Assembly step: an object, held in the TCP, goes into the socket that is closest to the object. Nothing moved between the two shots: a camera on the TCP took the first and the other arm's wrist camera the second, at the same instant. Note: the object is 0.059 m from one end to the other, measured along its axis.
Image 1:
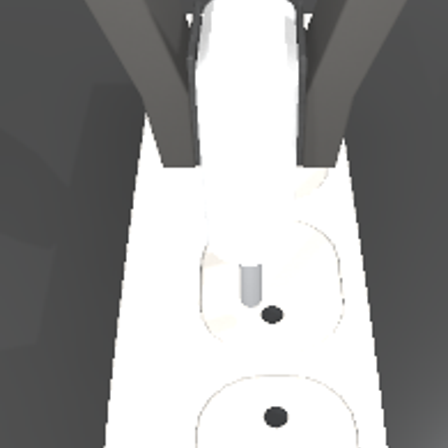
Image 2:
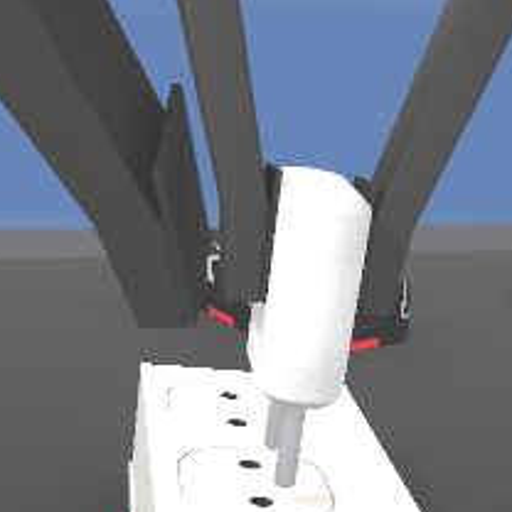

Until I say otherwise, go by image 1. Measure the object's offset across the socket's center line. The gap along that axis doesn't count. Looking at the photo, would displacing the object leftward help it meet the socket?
No
